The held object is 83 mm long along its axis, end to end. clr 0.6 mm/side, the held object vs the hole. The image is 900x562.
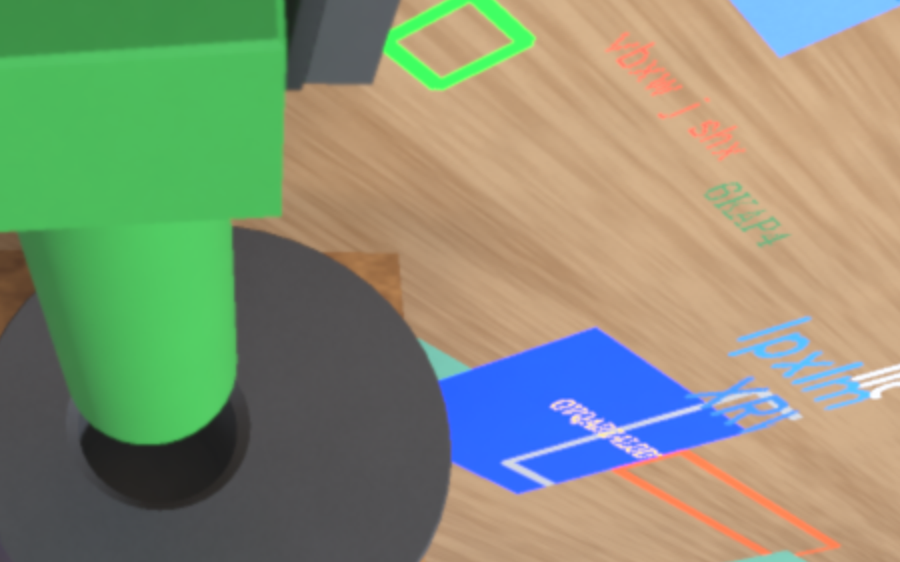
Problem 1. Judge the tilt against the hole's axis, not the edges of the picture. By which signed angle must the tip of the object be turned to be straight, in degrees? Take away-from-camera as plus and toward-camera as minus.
-3°

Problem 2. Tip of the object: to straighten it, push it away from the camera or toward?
Toward

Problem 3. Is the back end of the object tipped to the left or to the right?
left

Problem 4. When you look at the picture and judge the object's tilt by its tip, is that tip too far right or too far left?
The tip is too far right.

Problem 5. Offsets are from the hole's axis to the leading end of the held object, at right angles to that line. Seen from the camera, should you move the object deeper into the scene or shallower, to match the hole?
Deeper

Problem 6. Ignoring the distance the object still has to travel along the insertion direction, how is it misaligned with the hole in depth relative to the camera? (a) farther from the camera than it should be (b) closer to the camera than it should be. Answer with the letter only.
b
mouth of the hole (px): [158, 423]
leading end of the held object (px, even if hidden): [151, 367]
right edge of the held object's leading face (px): [228, 373]
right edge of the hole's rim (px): [238, 433]
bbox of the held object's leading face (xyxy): [74, 297, 228, 439]
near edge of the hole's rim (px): [148, 498]
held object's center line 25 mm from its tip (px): [134, 273]
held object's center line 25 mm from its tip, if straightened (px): [162, 266]
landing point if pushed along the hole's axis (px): [143, 434]
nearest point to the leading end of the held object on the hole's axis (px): [168, 354]
